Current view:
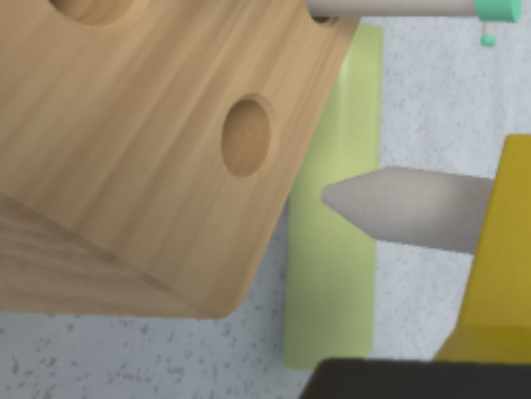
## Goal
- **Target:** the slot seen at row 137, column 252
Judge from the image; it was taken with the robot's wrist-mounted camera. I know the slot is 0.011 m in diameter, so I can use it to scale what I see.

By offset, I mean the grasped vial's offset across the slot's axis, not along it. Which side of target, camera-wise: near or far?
Near.

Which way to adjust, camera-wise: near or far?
Far.

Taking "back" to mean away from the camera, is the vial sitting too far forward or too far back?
too far forward

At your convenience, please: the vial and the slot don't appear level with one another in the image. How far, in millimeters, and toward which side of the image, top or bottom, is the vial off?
Toward the bottom, 7.0 mm

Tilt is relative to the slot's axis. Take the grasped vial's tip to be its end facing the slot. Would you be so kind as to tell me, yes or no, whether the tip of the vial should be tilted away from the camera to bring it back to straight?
No

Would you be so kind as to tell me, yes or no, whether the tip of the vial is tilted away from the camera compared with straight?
Yes

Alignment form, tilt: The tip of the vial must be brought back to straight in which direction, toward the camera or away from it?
The tip must be brought back 6° toward the camera.

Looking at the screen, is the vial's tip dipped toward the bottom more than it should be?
No

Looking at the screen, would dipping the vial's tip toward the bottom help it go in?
Yes

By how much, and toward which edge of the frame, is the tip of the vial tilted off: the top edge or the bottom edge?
6° toward the top edge
